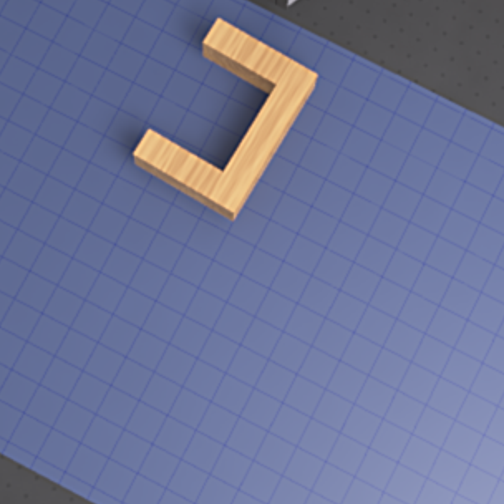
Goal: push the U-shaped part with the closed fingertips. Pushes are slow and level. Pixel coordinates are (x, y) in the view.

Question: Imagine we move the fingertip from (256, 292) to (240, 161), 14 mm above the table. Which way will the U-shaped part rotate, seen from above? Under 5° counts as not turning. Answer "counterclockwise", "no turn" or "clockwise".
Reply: clockwise
